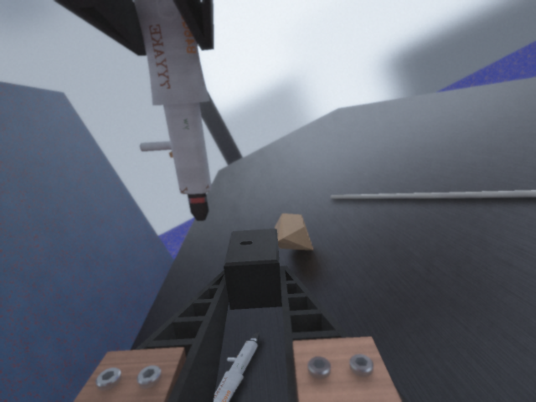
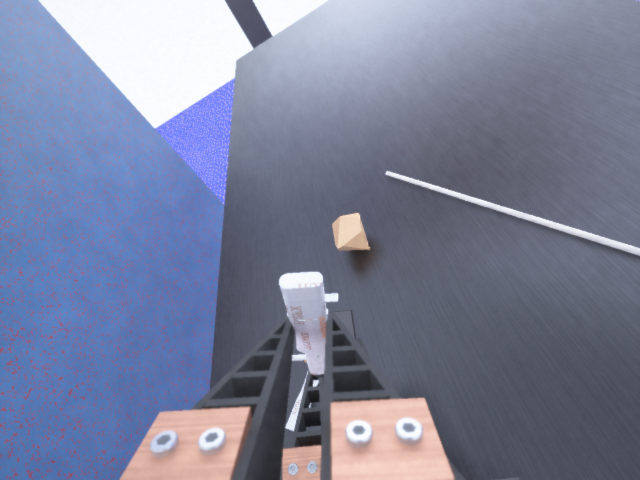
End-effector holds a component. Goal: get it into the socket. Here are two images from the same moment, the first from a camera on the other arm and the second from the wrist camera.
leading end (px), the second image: (320, 376)
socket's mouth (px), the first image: (246, 242)
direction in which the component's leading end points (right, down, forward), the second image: [0.08, 0.66, 0.75]
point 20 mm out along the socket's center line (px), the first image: (241, 196)
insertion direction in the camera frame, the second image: [0.08, 0.66, 0.75]
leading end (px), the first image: (201, 220)
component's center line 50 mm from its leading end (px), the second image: (308, 317)
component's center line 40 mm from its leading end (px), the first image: (172, 50)
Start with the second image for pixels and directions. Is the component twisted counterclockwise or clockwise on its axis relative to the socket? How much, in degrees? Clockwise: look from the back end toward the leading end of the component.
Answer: Hard to tell from this view: probably between 23.0° clockwise and 6.0° counterclockwise. I'd look again from closer, or from another side.
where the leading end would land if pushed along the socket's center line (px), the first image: (215, 304)
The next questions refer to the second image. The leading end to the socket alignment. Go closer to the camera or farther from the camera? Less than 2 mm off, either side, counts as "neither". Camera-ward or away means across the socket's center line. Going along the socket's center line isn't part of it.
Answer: farther
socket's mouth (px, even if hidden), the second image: (331, 330)
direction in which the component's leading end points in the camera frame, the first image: [0.07, 0.93, 0.37]
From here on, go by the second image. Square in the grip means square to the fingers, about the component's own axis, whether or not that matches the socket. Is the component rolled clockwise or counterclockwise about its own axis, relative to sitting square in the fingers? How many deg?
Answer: Unclear from this view: somewhere between 10.0° clockwise and 20.0° counterclockwise. A closer look or another angle would help.
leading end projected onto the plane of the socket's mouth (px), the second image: (324, 397)
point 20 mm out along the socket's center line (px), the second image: (329, 311)
